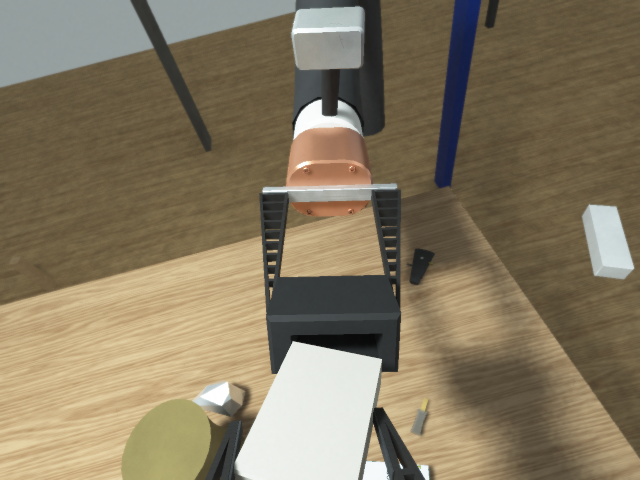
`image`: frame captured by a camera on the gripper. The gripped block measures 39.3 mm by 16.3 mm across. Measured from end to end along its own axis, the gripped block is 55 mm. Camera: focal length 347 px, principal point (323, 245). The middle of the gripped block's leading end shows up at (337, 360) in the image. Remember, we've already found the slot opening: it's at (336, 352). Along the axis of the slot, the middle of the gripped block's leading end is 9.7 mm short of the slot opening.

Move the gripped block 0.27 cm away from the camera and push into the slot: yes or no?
No. Tilt the gripped block's tail end 17° right and 13° toward the camera, pivoting on its leading end. Then make that move, and push it straight in.
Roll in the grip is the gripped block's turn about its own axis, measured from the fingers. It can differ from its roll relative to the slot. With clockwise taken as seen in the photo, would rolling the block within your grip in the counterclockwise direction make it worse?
Yes
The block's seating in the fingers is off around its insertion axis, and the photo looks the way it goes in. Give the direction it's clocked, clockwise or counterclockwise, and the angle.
counterclockwise, 4°
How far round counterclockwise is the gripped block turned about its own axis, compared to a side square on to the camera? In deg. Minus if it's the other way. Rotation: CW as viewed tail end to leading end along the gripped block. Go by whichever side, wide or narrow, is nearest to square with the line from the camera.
14
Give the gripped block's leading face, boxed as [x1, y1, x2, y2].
[295, 341, 380, 380]
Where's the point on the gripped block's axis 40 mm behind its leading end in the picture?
(307, 452)
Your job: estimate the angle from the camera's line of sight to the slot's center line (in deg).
37°
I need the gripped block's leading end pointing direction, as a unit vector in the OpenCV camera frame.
[0.29, -0.54, 0.79]
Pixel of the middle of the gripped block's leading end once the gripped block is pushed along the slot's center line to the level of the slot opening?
(336, 347)
